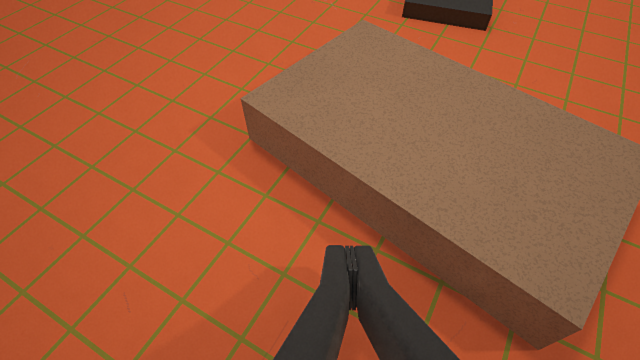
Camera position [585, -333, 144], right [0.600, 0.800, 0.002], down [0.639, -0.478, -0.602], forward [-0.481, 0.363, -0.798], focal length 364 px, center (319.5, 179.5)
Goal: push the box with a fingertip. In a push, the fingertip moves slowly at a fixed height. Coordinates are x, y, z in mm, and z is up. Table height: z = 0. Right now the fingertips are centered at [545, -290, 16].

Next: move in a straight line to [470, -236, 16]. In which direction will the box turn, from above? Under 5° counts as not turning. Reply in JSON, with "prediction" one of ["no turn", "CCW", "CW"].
{"prediction": "CW"}

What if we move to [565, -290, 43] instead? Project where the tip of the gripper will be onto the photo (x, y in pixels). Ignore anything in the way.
[397, 274]
